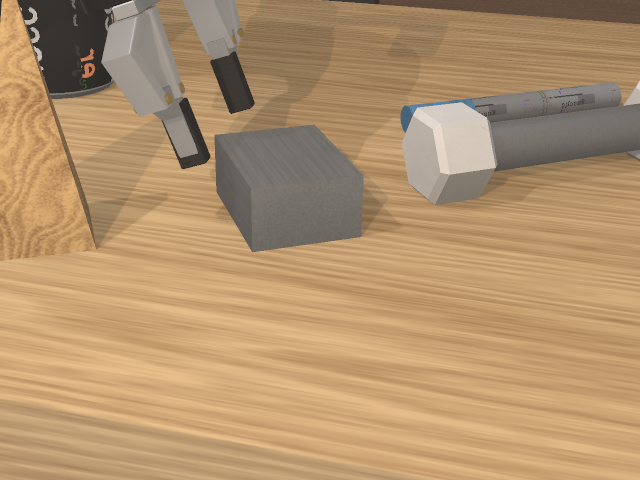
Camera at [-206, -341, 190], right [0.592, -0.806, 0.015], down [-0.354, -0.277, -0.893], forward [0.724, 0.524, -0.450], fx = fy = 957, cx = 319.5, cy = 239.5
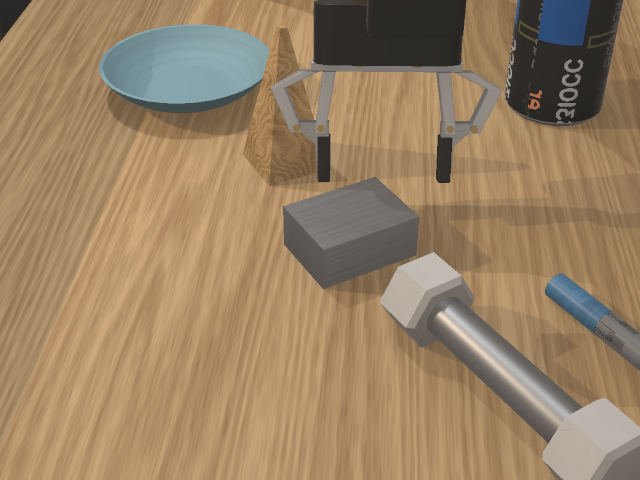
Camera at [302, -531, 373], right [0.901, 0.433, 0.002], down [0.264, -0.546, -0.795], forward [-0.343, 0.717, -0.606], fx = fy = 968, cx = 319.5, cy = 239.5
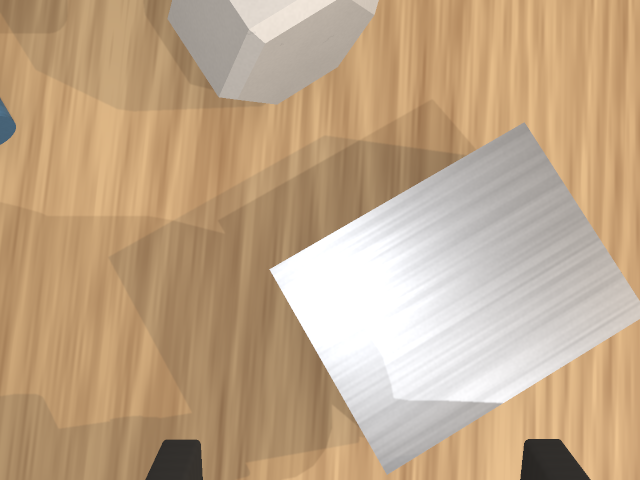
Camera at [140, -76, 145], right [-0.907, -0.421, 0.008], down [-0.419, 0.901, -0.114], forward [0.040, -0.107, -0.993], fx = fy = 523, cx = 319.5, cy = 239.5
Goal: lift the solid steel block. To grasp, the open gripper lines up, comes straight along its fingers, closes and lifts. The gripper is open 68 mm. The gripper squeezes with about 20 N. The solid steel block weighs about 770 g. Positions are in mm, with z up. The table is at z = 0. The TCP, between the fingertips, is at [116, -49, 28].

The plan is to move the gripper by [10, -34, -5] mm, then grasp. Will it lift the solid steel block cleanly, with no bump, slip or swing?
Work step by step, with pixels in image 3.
Open fingertips: [236, 297] and [530, 297]
Their height above the table: 23 mm
Way in: a finger hits the solid steel block at [575, 337].
Answer: No

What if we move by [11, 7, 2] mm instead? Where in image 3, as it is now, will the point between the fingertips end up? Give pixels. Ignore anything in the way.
[299, 474]
